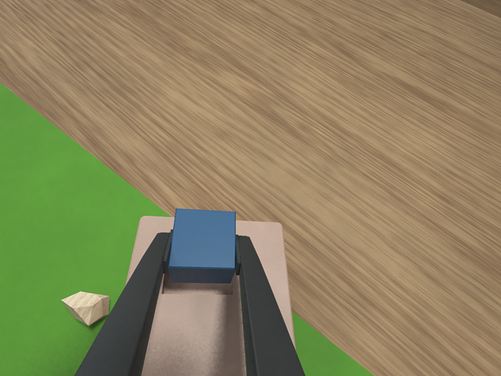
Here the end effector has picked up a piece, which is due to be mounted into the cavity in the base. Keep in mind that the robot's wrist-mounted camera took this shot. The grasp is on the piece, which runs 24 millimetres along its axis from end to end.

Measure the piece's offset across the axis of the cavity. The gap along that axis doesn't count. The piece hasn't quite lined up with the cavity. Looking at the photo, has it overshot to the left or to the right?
It has overshot to the right.

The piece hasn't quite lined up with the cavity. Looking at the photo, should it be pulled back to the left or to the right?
It should be pulled back to the left.
